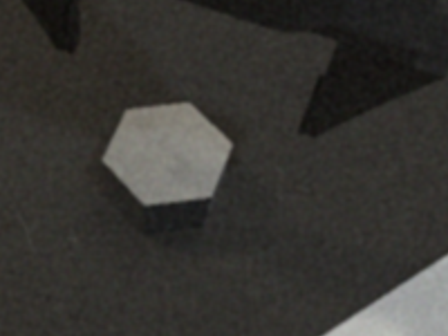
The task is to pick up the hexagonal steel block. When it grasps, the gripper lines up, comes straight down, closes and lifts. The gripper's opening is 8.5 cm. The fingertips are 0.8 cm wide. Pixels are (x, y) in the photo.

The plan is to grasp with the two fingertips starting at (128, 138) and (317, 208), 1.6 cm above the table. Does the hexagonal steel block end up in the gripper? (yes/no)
no
